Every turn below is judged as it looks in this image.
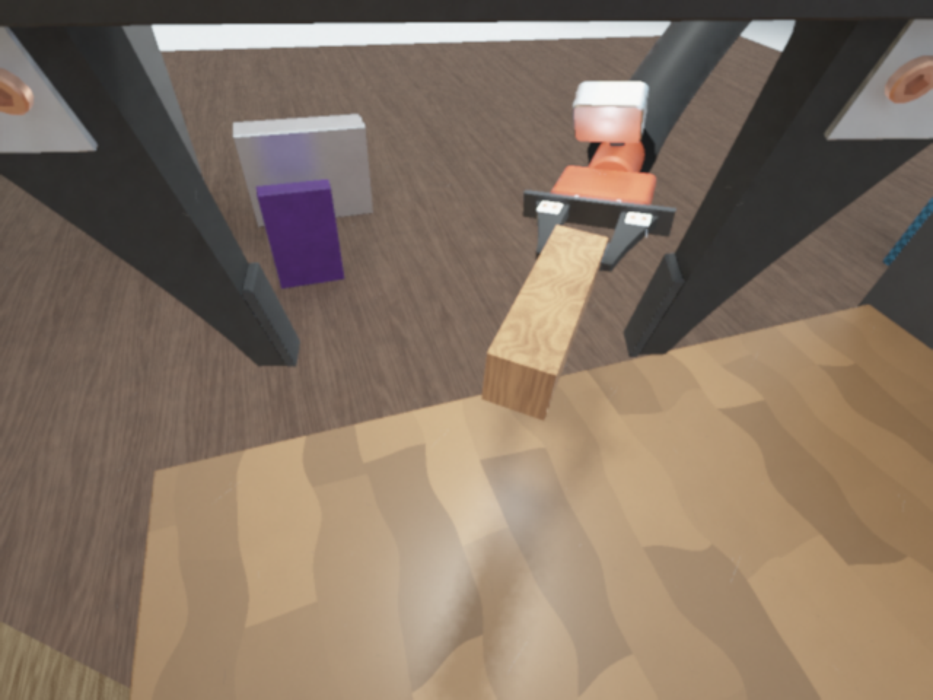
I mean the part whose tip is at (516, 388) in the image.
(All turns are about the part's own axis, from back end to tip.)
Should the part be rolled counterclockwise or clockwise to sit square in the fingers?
counterclockwise

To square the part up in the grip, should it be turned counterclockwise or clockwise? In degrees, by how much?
7° counterclockwise
